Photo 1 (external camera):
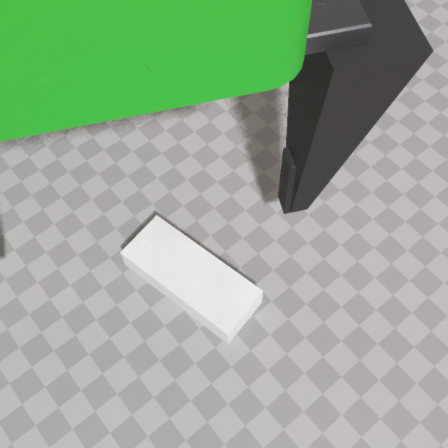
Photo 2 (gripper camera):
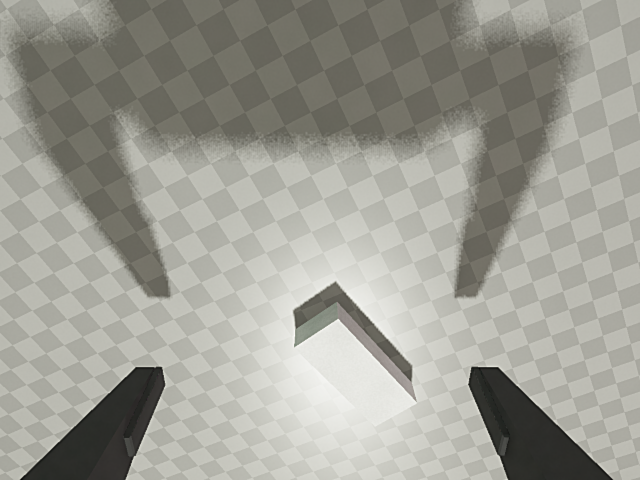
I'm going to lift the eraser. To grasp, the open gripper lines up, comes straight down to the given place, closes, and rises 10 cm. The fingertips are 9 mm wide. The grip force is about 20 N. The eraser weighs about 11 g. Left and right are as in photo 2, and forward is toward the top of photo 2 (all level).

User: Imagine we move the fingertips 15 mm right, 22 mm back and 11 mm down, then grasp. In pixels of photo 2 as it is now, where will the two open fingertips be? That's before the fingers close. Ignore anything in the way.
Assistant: (217, 399) and (490, 399)

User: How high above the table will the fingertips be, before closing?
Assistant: 14 mm

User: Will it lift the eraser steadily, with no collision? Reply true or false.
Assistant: false

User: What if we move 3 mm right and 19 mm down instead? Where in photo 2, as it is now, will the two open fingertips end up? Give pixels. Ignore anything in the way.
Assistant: (187, 342) and (463, 341)

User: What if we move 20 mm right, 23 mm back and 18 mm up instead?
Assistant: (216, 465) and (533, 464)
